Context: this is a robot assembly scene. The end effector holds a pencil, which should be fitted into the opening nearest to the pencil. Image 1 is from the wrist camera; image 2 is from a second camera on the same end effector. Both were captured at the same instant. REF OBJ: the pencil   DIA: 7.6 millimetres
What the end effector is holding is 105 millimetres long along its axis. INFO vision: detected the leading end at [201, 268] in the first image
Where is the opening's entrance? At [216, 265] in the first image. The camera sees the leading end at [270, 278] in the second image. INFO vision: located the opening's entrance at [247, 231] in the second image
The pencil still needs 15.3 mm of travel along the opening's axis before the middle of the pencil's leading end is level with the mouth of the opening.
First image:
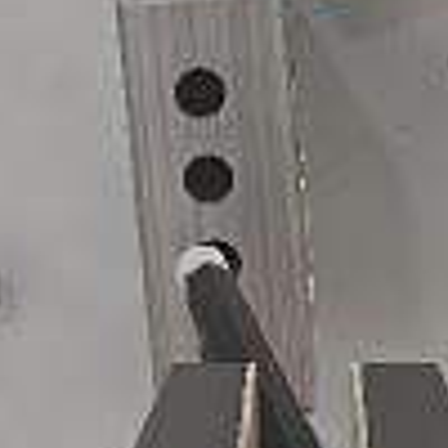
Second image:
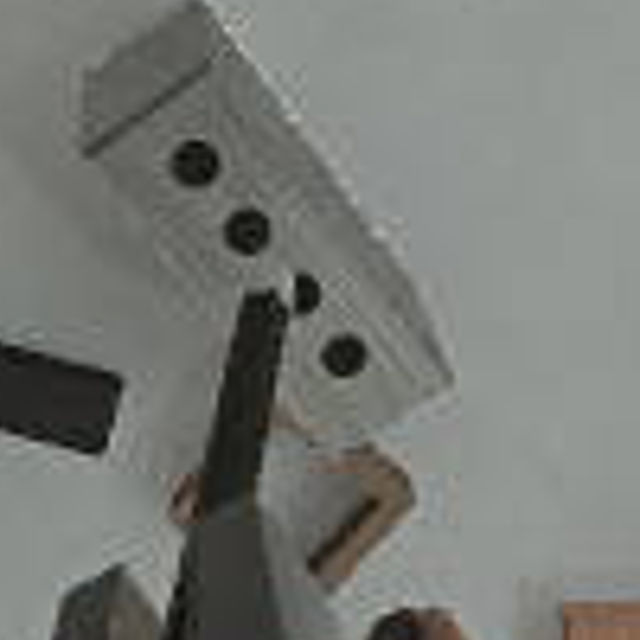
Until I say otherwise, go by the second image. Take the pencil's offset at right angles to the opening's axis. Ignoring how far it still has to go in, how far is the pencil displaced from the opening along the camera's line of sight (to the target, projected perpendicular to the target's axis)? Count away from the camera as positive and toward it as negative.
+2 mm

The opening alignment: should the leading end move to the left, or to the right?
Left

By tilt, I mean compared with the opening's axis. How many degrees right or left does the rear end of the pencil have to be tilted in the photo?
11° right.

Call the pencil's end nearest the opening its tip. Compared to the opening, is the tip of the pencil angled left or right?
Right.

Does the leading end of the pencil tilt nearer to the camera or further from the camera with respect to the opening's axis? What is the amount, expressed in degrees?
2° nearer

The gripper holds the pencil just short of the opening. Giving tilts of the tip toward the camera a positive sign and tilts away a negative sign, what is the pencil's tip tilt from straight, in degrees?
+2°

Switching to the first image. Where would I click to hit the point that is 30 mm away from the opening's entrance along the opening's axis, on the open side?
[200, 310]

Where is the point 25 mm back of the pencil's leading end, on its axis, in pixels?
[220, 315]

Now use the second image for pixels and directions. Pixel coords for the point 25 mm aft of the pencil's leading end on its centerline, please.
[253, 358]

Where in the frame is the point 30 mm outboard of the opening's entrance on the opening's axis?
[263, 306]

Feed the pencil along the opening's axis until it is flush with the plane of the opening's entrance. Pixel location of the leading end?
[261, 241]

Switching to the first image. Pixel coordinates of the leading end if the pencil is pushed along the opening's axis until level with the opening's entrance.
[209, 248]

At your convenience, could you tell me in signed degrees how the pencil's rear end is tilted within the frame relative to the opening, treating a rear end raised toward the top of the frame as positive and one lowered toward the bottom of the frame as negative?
-2°
